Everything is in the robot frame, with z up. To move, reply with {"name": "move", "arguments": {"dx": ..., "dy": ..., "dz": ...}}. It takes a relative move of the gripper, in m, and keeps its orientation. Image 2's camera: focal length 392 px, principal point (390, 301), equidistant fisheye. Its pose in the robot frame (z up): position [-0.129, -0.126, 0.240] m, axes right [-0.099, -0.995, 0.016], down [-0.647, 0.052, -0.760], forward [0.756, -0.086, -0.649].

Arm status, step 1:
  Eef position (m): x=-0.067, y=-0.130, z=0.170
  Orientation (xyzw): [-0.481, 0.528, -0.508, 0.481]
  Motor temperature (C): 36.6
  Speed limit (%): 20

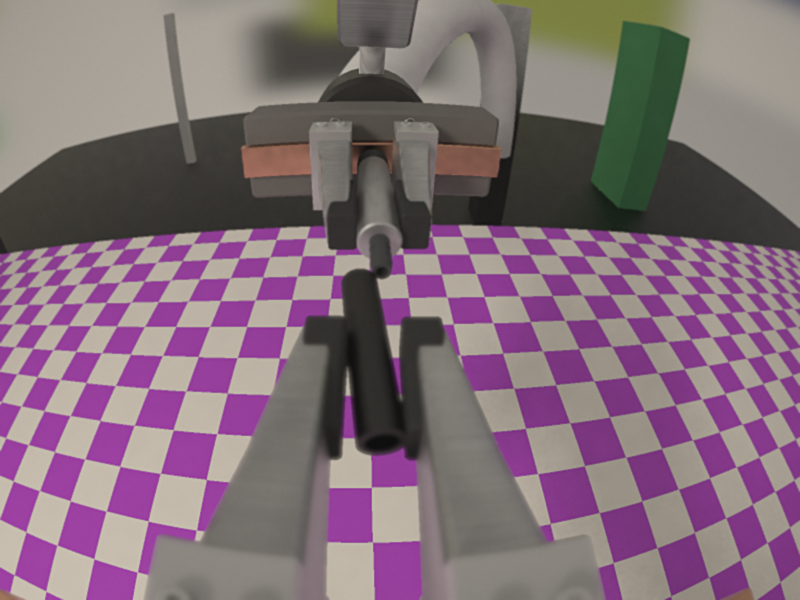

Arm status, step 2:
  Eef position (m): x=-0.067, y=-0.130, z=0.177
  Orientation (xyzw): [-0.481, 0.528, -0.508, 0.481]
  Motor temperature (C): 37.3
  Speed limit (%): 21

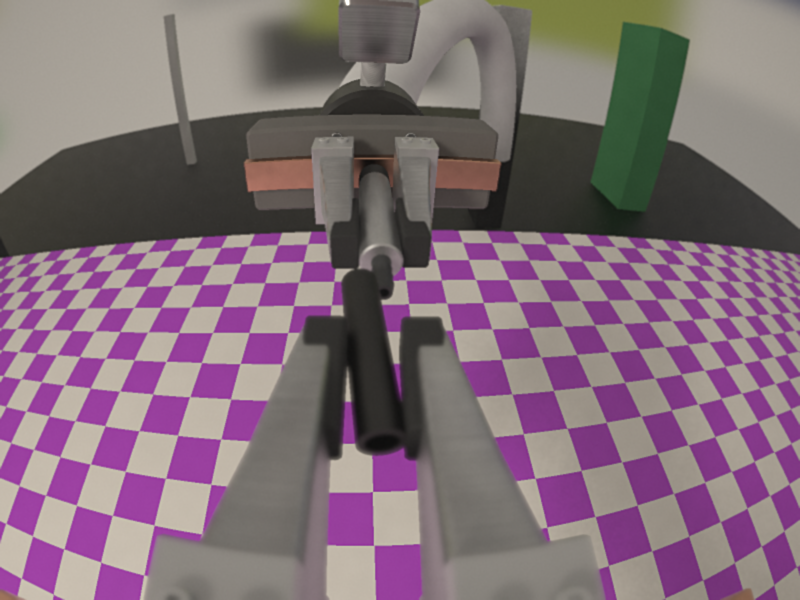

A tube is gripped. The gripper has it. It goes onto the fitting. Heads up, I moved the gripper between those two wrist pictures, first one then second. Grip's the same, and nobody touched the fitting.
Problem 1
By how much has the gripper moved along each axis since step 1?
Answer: x=0.000, y=0.000, z=0.007
